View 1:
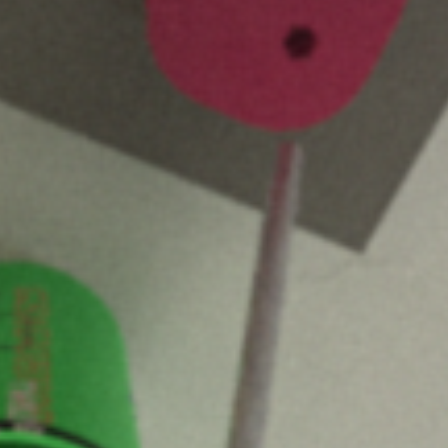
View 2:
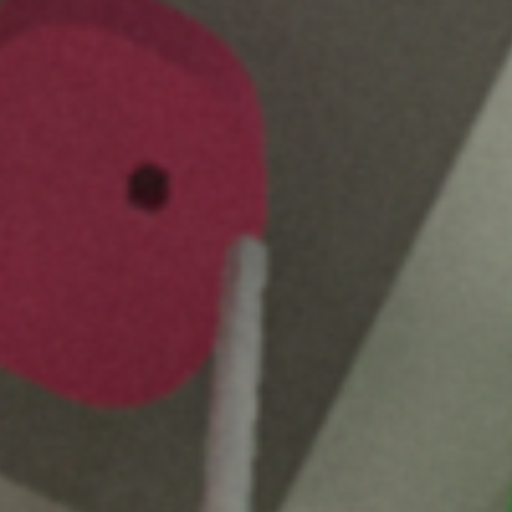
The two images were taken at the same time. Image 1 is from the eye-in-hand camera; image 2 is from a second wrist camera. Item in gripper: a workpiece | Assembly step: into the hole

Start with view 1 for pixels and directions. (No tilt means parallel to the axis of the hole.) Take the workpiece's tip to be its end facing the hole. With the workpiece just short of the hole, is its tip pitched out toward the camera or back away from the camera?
Back away from the camera

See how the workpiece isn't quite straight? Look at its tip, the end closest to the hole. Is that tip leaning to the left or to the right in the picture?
Right

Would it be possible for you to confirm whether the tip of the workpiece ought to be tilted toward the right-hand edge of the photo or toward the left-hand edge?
It ought to be tilted toward the left-hand edge.

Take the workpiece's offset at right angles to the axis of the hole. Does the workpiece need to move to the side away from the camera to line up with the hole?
No

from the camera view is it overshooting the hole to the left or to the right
to the left

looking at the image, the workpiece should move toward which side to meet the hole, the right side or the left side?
the right side
